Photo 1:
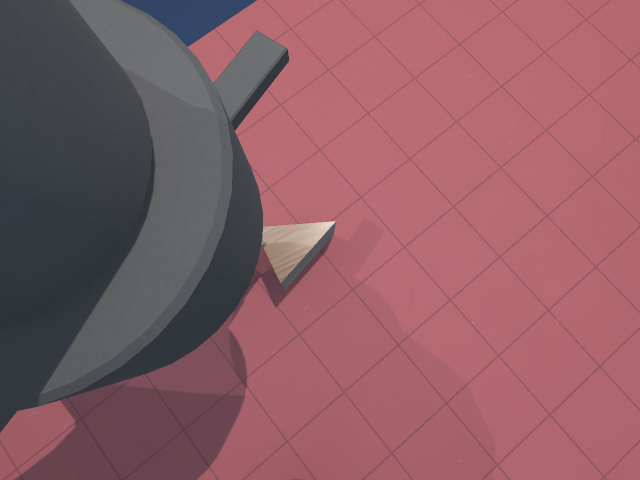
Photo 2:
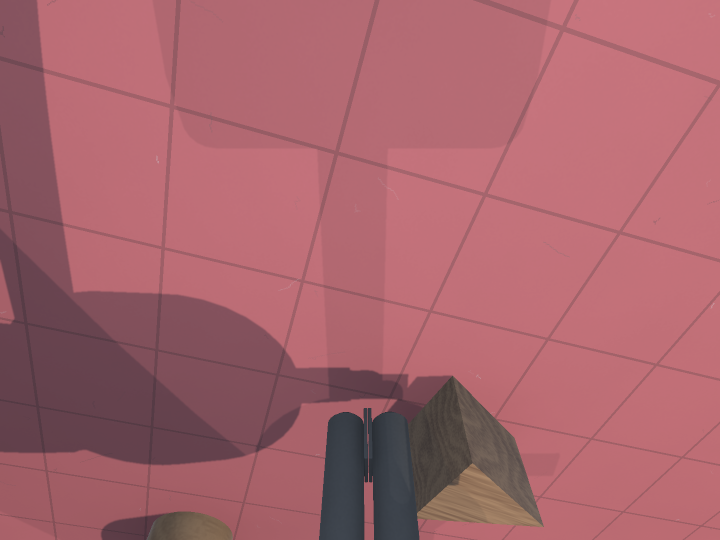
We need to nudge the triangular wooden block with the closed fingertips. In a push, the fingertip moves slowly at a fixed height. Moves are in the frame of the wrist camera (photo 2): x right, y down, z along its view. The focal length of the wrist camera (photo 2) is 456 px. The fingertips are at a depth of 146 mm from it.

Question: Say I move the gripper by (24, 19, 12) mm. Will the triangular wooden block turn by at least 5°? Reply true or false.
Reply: true

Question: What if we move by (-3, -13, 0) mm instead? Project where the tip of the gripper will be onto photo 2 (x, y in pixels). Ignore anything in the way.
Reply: (358, 378)

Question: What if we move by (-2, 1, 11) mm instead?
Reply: (360, 412)

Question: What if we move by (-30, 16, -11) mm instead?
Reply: (267, 485)
